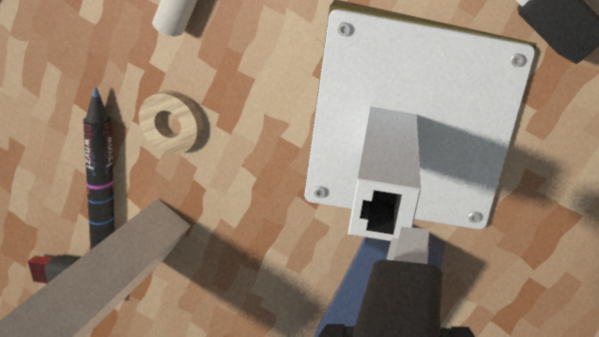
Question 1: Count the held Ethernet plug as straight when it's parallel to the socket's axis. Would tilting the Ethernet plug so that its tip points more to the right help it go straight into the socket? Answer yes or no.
no
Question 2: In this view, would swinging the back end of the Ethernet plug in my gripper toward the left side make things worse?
Yes
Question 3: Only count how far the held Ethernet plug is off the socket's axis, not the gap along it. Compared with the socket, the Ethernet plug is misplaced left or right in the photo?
Right
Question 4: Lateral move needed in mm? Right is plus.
-8 mm
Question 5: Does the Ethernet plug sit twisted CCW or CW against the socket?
It sits twisted 10° CCW.
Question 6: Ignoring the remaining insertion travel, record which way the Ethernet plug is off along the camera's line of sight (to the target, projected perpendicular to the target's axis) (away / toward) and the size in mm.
Away, 3 mm
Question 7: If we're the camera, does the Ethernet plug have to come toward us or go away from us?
toward us
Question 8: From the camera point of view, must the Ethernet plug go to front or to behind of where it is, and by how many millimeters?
To front, 3 mm
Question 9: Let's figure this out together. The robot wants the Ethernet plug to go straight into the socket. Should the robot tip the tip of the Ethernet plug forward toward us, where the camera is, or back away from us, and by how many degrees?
Forward toward us, 2 degrees.
